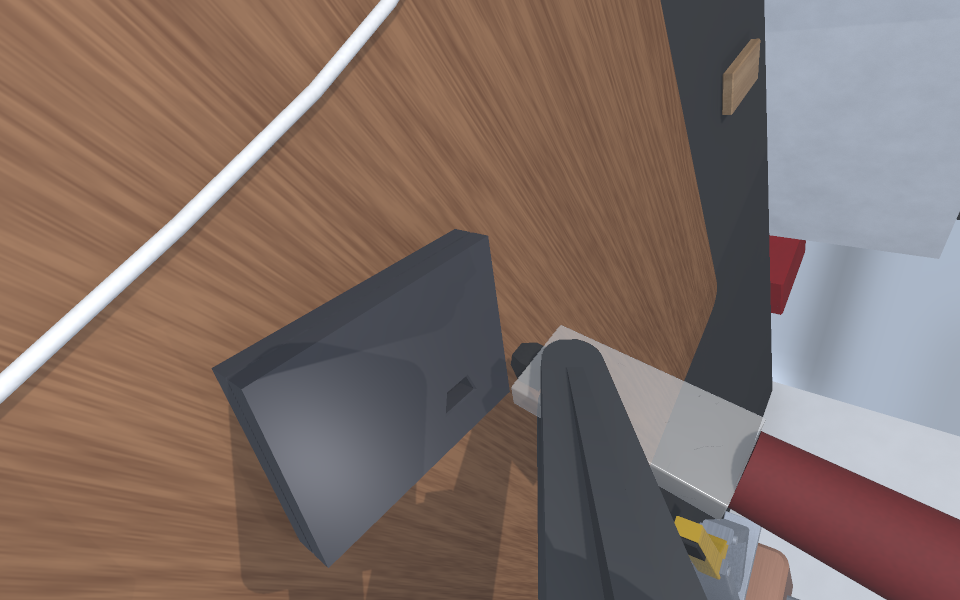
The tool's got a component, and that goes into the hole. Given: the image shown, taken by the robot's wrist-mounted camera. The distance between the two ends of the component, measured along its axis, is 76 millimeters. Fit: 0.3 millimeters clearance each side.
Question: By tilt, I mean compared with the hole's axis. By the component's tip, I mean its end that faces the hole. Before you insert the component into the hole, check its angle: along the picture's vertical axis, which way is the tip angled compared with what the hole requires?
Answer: Up
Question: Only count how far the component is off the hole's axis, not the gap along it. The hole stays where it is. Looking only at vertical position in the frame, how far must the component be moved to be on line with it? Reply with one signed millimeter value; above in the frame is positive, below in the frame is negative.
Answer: -13.2 mm
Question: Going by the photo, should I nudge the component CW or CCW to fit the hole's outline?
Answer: Nudge it 13° CW.
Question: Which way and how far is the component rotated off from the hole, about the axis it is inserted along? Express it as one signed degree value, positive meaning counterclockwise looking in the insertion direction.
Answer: +13°
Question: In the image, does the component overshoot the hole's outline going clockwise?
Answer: No.
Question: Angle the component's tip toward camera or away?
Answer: away
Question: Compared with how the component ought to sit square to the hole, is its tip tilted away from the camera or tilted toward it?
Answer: Toward it
